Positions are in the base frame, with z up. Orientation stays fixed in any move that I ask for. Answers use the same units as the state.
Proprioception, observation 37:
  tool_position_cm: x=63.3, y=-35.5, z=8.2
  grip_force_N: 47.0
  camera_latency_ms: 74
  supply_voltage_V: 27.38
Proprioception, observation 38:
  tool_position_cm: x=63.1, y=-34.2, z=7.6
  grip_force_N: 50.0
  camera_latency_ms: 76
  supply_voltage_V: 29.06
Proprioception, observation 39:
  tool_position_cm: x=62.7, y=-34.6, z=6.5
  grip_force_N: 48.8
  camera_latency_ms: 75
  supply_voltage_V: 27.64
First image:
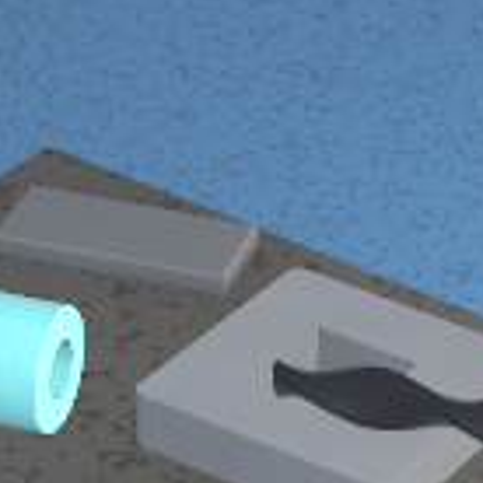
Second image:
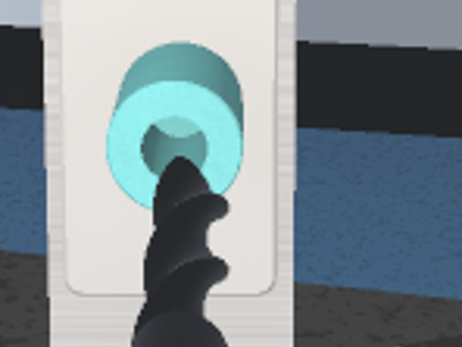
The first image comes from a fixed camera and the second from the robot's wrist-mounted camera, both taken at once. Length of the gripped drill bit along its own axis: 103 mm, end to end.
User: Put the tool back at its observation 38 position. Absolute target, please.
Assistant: x=63.1, y=-34.2, z=7.6
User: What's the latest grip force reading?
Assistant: 48.8 N
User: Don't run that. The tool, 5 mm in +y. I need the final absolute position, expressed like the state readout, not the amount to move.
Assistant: x=62.7, y=-34.1, z=6.5
